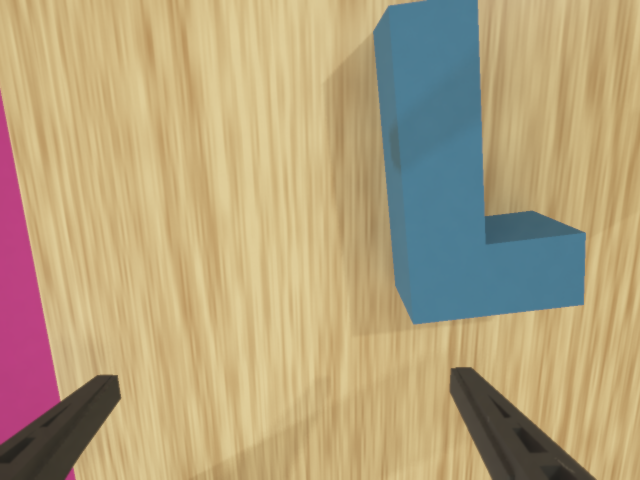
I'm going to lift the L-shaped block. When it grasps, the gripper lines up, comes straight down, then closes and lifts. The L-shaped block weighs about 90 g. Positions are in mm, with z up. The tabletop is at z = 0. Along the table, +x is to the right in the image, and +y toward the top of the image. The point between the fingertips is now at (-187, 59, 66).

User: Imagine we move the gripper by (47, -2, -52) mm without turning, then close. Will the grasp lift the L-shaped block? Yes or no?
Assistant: No

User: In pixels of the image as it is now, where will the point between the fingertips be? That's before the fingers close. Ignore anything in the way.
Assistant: (423, 306)

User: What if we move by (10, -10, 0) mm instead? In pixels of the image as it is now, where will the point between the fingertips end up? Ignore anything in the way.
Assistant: (324, 419)

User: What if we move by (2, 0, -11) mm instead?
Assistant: (296, 359)
